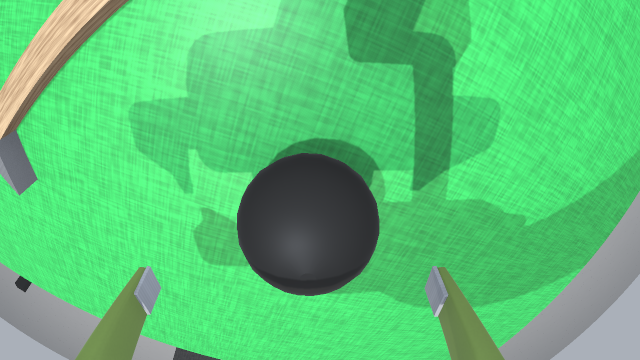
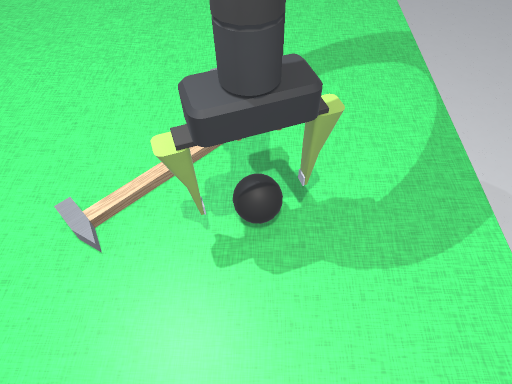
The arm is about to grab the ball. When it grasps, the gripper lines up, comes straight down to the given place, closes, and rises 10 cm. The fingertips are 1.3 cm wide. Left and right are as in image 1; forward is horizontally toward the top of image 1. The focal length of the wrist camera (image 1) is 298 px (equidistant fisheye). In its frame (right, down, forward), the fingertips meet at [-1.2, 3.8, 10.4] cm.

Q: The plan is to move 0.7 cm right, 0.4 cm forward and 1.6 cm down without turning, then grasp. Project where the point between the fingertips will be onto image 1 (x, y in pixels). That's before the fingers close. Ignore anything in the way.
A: [305, 247]

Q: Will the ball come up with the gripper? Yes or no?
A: Yes
